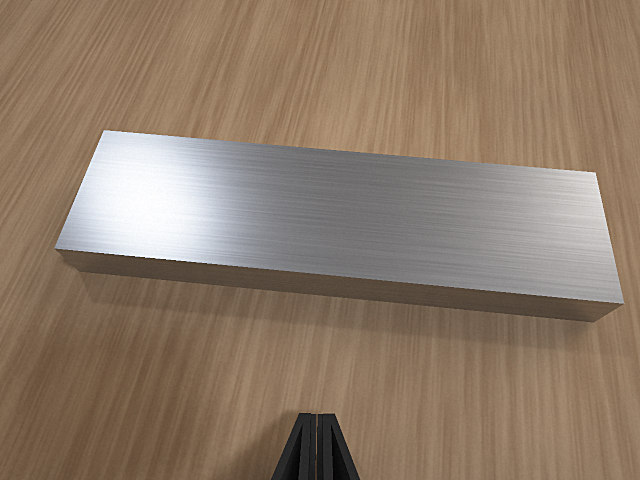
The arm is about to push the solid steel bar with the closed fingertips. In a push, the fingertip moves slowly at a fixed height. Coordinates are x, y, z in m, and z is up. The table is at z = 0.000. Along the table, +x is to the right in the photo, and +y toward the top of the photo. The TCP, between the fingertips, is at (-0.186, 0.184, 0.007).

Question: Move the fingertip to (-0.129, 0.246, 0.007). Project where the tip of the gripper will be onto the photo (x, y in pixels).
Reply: (517, 203)

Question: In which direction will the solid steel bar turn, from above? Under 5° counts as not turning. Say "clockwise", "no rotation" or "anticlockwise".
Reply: anticlockwise
